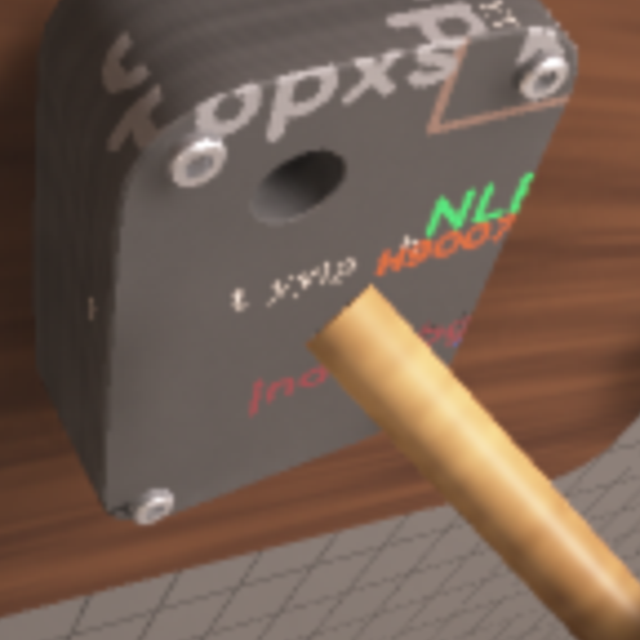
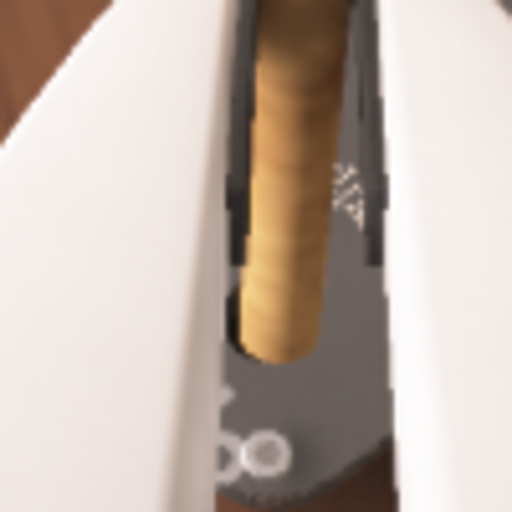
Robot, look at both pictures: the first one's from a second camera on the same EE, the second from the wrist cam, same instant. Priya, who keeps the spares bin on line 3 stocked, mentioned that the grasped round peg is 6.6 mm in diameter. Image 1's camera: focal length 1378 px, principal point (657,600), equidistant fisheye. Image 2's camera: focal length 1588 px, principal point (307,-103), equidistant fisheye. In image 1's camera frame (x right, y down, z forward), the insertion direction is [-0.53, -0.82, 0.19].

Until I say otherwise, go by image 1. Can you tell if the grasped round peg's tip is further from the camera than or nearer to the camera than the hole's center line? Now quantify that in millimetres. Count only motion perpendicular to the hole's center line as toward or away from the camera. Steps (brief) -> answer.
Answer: Leading end at (337,315), hole at (299,187)
Gap along the axis ≈ 13.5 mm
Pushed straight in, it lands at (260,185)
Its miss has a component of 22.3 px nearer to the camera
Scale that way ≈ 6.92 px/mm
Offset = 22.3 / 6.92 = 3.2 mm
So: nearer, 3.2 mm
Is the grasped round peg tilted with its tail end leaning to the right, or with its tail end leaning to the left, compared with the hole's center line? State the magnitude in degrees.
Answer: right, 11 degrees
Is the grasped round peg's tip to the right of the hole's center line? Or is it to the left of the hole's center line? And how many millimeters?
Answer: left, 2.5 mm
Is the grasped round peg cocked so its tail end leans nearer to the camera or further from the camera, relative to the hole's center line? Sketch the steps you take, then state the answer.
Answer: If it were straight, the grasped round peg would be seen about 62° from end-on
It's seen about 92° from end-on
Its tail end leans 92 - 62 = 30° further from the camera, so its leading end points nearer to the camera
So: further
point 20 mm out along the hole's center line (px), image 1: (417,380)
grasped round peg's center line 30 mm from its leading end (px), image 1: (600,603)
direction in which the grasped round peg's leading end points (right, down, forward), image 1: [-0.63, -0.70, -0.33]
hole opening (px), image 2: (266,318)
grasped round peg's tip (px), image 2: (279,333)
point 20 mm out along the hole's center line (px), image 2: (269,270)
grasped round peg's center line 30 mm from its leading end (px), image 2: (301,53)
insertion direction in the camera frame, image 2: [-0.03, 0.44, 0.90]
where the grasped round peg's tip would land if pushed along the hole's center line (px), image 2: (276,360)
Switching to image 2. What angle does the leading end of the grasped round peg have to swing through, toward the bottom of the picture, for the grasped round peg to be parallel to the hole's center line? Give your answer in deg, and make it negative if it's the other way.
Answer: -31
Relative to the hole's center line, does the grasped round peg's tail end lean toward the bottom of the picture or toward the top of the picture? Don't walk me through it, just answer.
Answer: up
